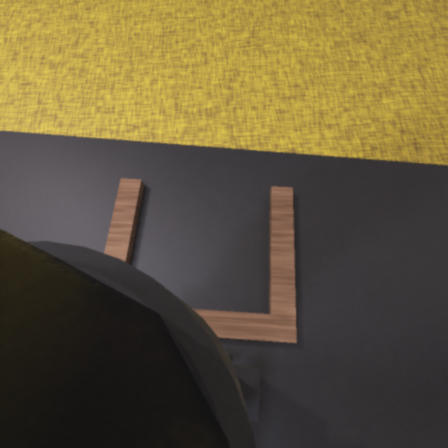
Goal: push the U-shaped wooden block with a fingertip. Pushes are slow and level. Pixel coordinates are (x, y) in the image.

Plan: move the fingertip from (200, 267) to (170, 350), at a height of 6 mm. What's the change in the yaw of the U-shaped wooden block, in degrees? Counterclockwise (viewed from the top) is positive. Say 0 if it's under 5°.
0
